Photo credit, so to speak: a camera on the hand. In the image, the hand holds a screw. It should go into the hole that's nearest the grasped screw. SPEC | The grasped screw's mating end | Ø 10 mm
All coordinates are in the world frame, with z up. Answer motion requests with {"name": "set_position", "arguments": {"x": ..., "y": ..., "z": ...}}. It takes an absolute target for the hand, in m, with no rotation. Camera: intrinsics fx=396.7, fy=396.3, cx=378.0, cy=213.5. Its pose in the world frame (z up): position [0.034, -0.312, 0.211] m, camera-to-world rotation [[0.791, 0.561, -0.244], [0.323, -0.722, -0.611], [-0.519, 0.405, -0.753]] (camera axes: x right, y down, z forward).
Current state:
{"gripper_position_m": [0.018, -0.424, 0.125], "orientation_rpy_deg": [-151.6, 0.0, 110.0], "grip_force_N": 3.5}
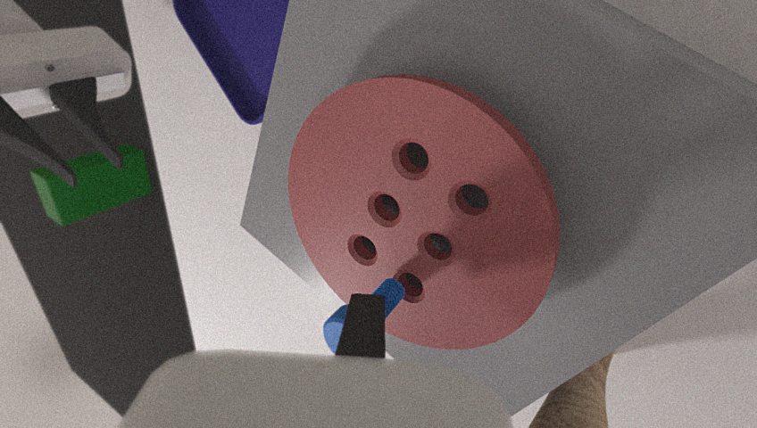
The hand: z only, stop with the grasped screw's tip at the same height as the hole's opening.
{"name": "set_position", "arguments": {"x": 0.018, "y": -0.424, "z": 0.121}}
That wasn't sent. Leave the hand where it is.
{"name": "set_position", "arguments": {"x": 0.018, "y": -0.424, "z": 0.125}}
